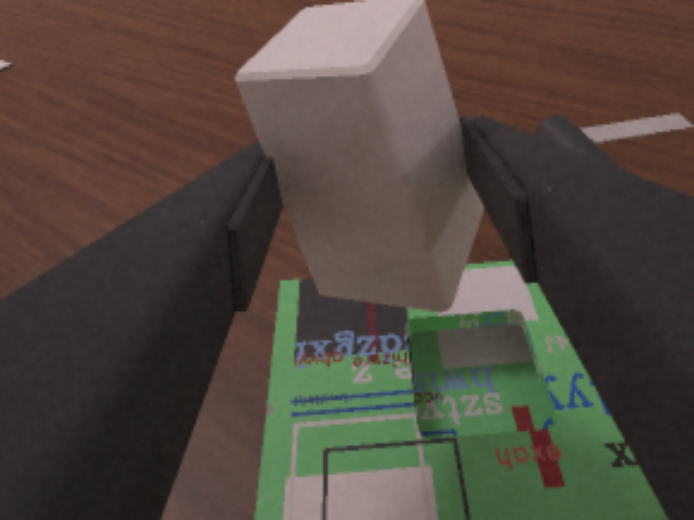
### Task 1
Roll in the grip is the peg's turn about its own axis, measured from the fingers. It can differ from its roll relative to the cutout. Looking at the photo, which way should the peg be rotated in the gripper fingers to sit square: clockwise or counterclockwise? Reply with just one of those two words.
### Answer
counterclockwise

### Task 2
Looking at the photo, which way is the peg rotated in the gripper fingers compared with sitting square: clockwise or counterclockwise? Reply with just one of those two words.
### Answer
clockwise

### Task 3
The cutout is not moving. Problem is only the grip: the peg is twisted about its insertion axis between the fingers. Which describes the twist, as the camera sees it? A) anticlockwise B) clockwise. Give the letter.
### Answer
B

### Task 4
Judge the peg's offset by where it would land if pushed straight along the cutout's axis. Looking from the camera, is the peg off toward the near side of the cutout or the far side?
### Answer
Near side

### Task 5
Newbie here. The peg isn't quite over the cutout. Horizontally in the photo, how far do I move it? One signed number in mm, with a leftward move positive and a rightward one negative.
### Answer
-10.8 mm

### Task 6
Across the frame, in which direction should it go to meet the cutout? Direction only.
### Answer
right

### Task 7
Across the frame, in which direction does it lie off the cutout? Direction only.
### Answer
left

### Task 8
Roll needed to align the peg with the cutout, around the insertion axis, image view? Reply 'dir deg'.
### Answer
ccw 26

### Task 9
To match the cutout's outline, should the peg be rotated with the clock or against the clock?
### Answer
against

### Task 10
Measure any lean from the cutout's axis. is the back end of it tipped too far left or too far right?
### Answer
left

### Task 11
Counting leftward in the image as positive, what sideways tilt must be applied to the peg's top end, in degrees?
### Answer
-12°

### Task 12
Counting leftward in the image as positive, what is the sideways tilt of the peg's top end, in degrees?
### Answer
12°
